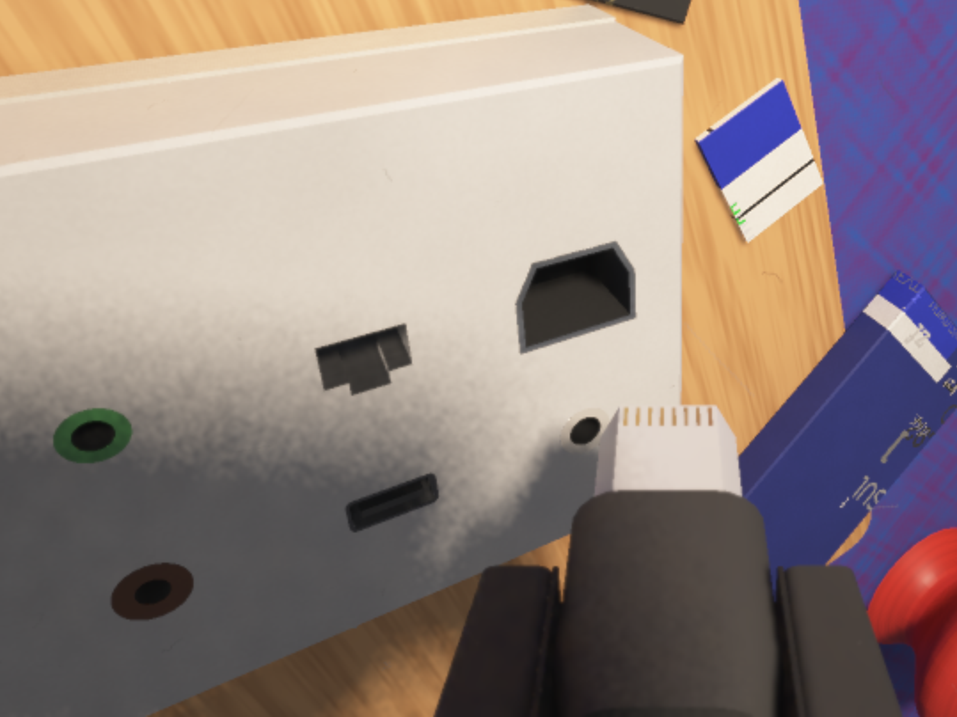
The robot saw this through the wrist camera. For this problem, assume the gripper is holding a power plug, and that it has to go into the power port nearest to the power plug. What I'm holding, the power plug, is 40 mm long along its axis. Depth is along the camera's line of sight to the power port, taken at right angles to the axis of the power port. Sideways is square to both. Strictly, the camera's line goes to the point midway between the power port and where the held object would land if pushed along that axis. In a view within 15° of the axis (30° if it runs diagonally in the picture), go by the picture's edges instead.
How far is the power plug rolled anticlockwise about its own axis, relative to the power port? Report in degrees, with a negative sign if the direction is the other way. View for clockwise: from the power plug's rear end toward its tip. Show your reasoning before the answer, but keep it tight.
Across its tip, its midline runs from x=600, y=443 to x=735, y=443
Matched to the power port, that would run from x=600, y=443 to x=735, y=443
So it's rolled about 0°
Answer: 0
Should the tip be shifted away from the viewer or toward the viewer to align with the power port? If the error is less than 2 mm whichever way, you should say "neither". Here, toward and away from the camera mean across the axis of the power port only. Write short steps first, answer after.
Tip at x=668, y=443, power port at x=577, y=294
Gap along the axis ≈ 29.8 mm
Pushed straight in, it lands at x=578, y=329
Its miss has a component of 26.9 px away from the viewer
Scale that way ≈ 4.83 px/mm
Offset = 26.9 / 4.83 = 5.6 mm
Answer: Toward
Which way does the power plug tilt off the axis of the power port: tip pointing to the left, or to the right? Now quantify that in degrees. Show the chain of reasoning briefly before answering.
Tip at x=668, y=443
30 mm back along its center line: x=668, y=657
If it were straight, that would be at x=808, y=622
The difference has a component of 130.5 px to the left
At about 10.18 px/mm, that's 130.5 / 10.18 = 12.8 mm
Its rear end leans asin(12.8 / 30) = 25° that way, so its tip points to the right
Answer: Right, 25 degrees
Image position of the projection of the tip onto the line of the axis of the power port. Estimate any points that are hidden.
x=669, y=404
